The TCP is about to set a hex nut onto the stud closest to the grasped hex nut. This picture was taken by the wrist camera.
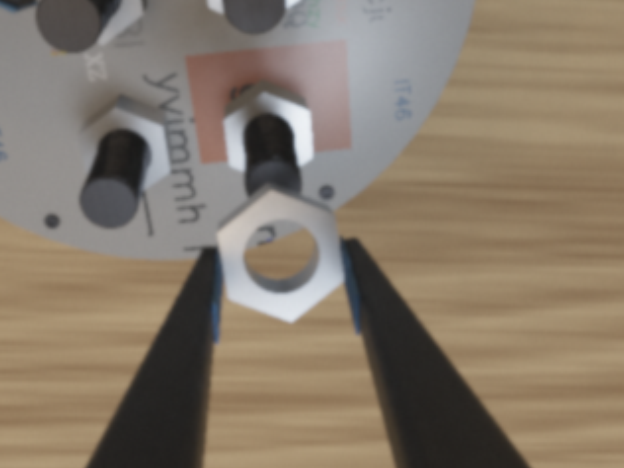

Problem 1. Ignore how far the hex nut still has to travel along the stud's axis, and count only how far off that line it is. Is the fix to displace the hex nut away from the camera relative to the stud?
No
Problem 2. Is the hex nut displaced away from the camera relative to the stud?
Yes
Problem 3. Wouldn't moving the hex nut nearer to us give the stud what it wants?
Yes
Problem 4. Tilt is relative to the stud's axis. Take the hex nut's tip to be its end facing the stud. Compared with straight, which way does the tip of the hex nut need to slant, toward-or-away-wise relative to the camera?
Toward the camera
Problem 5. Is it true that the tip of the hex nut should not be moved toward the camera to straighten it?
No
